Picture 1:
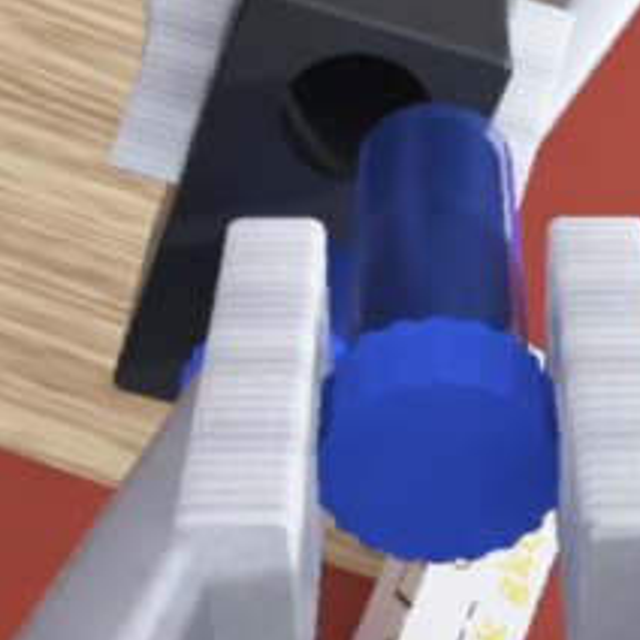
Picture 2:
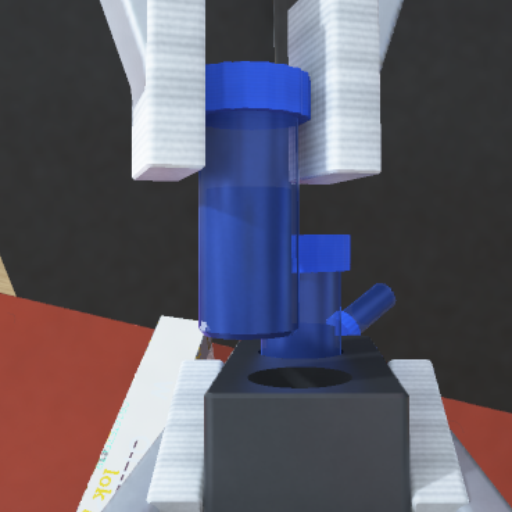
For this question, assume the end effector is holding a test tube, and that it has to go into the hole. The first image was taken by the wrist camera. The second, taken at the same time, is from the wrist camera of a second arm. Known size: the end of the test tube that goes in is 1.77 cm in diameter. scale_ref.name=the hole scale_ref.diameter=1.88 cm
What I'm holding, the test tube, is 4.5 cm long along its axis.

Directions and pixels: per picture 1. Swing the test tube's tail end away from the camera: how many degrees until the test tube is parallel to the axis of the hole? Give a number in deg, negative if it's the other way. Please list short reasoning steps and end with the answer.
Tip at [435, 162]
30 mm back along its center line: [437, 349]
If it were straight, that would be at [437, 349]
The difference has a component of 0.0 px closer to the camera
At about 7.9 px/mm, that's 0.0 / 7.9 = 0.0 mm
Its tail end leans asin(0.0 / 30) = 0° that way
Answer: 0
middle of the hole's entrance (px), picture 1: [357, 119]
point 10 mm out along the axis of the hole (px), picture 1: [353, 170]
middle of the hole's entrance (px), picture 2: [300, 376]
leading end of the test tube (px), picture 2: [249, 332]
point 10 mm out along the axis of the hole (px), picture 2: [299, 320]
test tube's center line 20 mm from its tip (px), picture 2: [248, 219]
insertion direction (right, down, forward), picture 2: [0.01, 1.00, -0.06]
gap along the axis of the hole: 8.2 mm
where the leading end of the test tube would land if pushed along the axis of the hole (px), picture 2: [249, 380]
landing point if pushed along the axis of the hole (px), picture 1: [434, 121]
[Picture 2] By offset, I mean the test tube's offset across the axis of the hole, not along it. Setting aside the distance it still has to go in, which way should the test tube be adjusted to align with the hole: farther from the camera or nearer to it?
Farther
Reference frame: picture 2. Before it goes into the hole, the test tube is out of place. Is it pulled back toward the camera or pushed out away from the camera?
Pulled back
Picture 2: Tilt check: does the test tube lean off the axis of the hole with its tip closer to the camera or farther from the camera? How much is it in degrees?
0 degrees
